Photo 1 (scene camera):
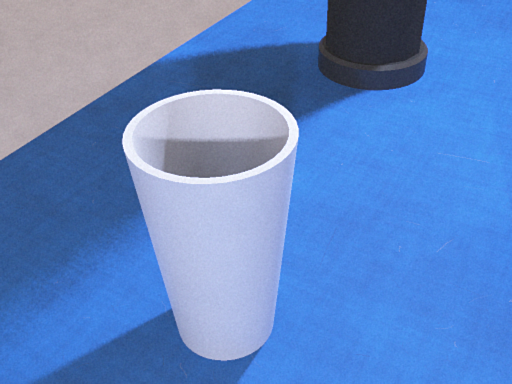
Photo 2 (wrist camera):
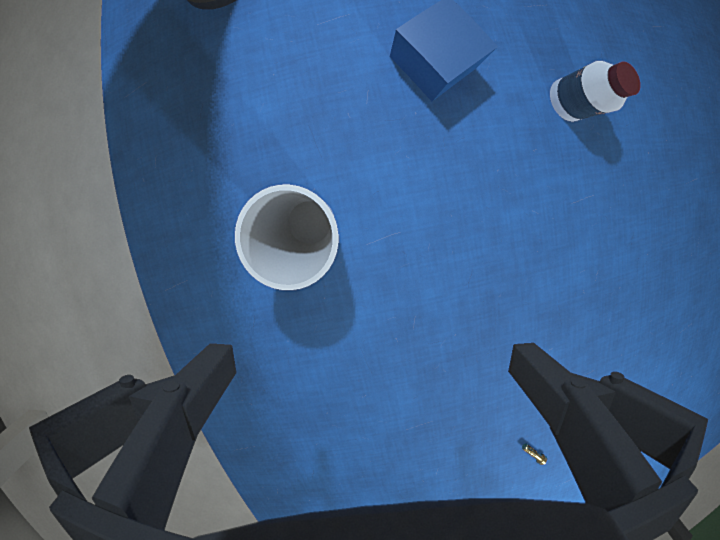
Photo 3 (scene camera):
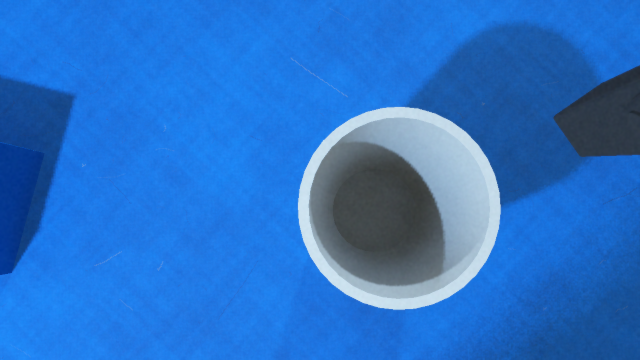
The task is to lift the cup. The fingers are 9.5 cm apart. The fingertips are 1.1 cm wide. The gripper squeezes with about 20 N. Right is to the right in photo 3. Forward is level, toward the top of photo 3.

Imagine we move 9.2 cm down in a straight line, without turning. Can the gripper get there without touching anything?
Yes
